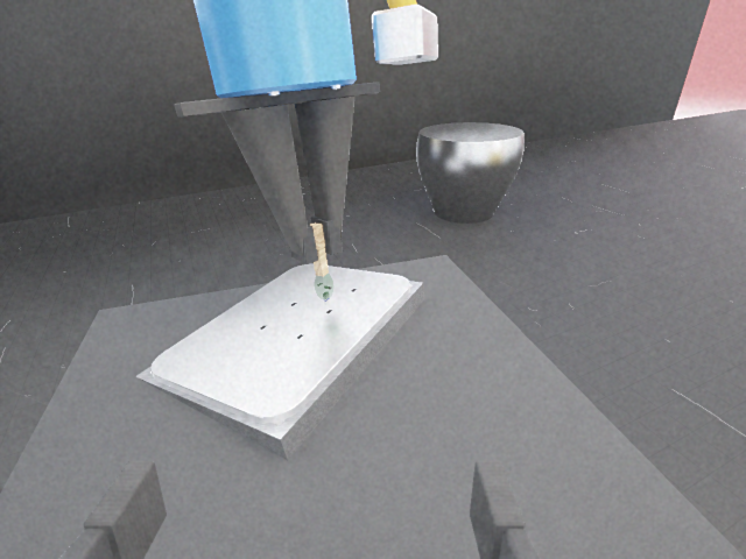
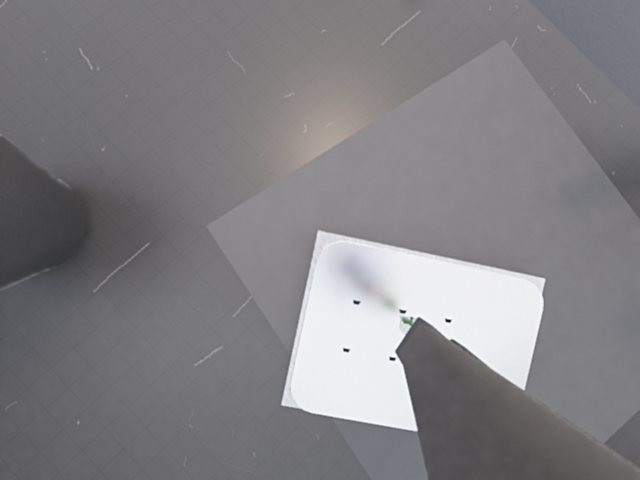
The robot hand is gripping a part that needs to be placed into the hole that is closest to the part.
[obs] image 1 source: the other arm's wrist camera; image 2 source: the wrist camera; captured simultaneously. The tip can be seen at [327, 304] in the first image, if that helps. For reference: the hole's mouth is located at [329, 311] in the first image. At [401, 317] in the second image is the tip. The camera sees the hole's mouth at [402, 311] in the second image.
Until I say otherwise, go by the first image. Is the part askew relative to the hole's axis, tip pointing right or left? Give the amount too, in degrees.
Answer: left, 2 degrees
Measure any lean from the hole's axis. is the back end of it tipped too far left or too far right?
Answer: right
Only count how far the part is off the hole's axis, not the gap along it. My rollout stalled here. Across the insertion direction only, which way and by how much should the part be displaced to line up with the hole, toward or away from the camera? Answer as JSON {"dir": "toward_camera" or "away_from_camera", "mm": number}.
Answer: {"dir": "toward_camera", "mm": 2.7}
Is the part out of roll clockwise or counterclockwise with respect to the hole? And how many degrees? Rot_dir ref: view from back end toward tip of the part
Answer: Unclear from this view: probably between 17 degrees clockwise and 17 degrees counterclockwise. I'd look again from closer, or from another side.
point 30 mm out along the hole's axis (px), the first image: [320, 269]
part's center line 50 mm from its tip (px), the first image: [314, 230]
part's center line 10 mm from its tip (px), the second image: [408, 323]
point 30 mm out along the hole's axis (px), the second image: [428, 336]
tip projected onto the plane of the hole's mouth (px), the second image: [399, 314]
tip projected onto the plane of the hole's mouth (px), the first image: [328, 309]
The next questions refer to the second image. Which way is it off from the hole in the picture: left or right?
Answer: Left
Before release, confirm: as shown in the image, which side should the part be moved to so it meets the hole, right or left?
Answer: Right
